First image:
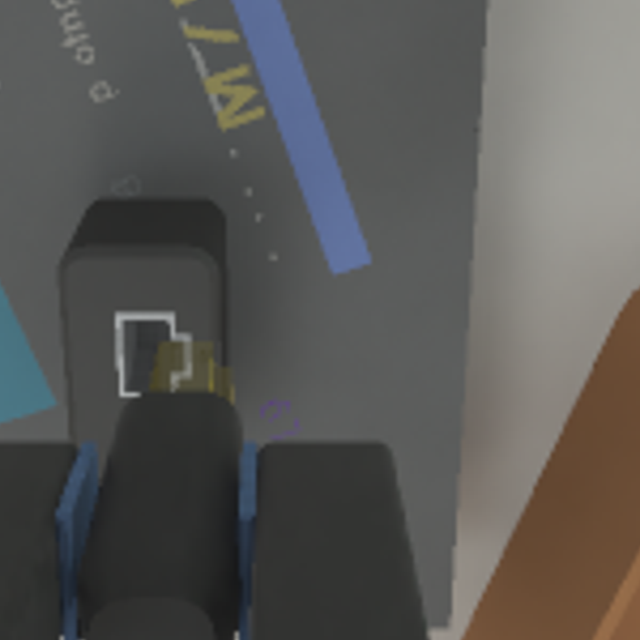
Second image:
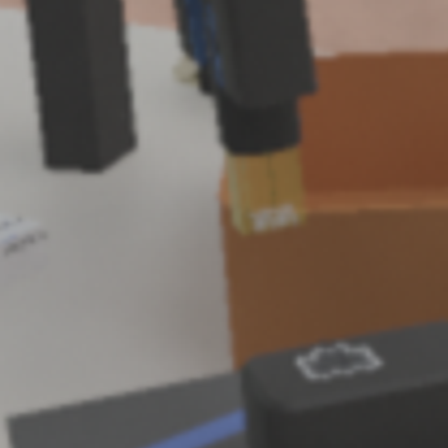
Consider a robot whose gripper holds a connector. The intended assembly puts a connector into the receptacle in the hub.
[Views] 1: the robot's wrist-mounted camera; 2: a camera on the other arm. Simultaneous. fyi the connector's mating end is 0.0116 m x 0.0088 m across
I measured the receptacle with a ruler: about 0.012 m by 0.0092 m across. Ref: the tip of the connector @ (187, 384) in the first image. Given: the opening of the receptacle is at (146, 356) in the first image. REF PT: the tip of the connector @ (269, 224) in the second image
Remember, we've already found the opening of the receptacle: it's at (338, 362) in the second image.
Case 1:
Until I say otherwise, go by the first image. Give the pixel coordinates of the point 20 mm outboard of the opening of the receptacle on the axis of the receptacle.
(129, 425)
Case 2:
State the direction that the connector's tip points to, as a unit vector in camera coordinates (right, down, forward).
[-0.02, -0.30, 0.95]
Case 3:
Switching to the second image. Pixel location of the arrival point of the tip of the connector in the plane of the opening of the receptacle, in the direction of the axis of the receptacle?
(278, 353)
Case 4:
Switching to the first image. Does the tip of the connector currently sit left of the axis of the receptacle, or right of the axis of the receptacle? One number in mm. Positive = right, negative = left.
6.1
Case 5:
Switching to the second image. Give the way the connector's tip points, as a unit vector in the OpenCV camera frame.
[0.10, 0.85, 0.52]
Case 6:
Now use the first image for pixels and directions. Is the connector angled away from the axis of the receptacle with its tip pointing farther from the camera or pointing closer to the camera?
Farther
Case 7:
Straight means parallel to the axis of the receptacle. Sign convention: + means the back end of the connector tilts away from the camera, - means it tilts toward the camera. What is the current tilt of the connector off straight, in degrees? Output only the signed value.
-2
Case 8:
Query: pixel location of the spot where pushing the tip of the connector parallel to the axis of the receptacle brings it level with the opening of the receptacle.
(201, 300)
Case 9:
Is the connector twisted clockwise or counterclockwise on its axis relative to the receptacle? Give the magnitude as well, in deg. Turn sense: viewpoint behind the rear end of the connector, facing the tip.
0°
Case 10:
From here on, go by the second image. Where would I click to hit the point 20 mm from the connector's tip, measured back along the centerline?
(257, 116)
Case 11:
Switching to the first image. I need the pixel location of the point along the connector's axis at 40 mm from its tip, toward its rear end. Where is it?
(161, 580)
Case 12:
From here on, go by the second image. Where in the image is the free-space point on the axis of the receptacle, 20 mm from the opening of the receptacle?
(333, 260)
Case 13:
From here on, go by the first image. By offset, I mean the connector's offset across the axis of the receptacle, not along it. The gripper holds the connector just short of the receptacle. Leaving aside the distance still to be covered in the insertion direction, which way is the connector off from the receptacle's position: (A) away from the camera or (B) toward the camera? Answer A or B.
B
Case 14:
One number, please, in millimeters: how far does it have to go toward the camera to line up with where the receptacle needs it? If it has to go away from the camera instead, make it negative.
-10.4 mm
